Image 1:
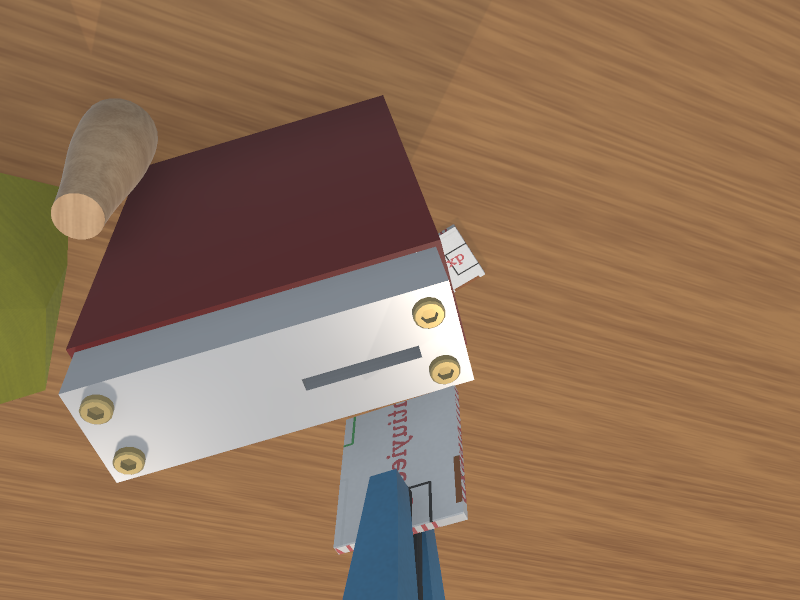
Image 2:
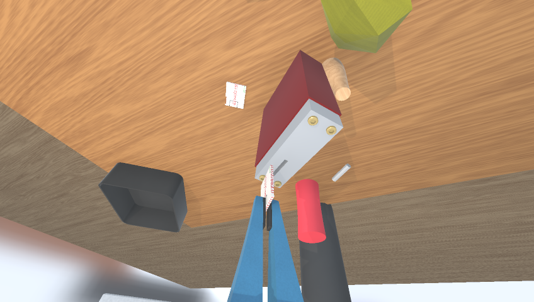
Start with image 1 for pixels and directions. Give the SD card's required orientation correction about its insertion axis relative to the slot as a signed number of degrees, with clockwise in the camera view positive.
10°
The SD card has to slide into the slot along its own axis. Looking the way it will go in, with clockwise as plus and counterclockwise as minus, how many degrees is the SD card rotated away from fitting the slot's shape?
-10°
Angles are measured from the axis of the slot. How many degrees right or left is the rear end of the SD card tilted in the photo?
9° left.
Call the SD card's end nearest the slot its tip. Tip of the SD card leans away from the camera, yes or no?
No
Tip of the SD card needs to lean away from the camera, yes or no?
Yes
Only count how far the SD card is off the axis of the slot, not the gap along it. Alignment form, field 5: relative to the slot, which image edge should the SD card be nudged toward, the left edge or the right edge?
Left edge
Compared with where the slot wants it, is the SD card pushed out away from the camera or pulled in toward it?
Pushed out
